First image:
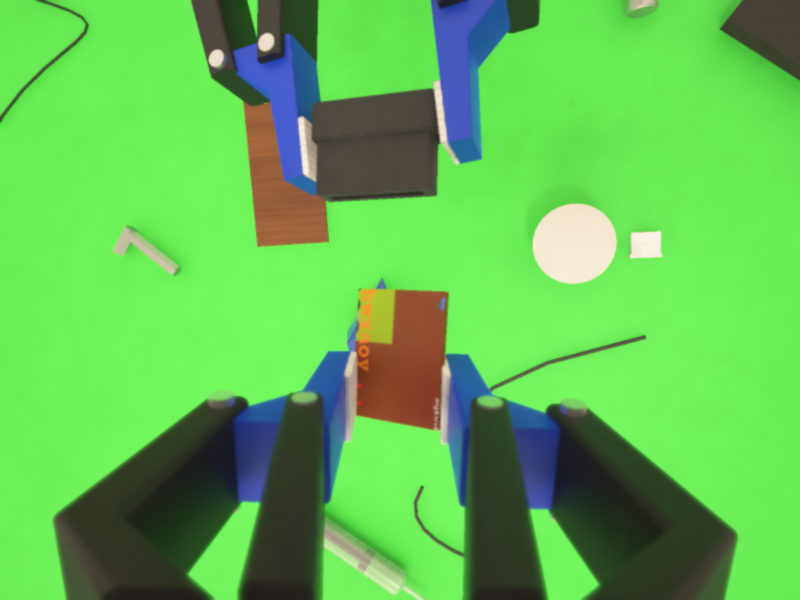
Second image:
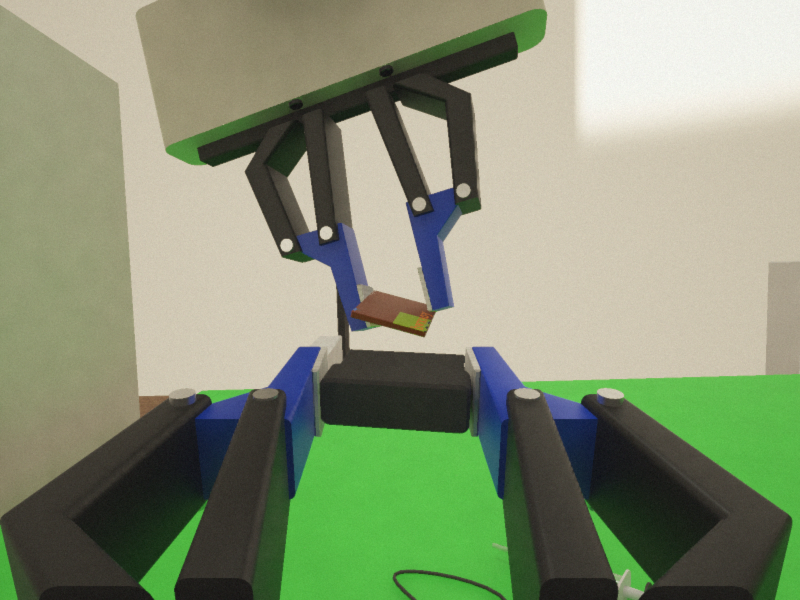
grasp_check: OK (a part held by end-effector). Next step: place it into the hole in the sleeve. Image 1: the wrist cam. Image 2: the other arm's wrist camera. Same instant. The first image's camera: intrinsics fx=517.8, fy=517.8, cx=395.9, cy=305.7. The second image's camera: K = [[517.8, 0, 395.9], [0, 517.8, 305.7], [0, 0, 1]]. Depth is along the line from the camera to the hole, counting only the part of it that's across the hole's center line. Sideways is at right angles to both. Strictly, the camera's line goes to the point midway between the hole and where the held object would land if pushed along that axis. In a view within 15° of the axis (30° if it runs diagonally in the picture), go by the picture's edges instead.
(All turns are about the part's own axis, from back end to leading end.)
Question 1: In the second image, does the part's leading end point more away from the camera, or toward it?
toward
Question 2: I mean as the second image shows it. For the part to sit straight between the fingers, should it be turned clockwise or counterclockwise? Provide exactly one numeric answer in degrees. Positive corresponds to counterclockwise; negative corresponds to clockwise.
30
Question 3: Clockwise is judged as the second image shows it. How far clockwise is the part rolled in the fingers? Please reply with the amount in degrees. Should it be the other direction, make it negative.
30
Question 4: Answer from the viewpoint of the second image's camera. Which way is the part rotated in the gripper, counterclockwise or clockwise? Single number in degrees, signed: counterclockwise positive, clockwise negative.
-30
